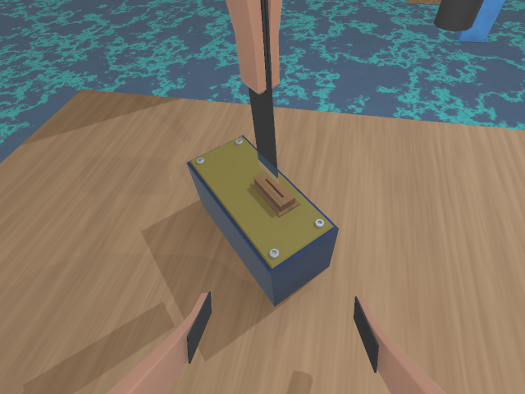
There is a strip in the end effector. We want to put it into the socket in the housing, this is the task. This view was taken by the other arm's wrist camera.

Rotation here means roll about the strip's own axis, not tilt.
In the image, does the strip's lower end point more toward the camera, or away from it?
away
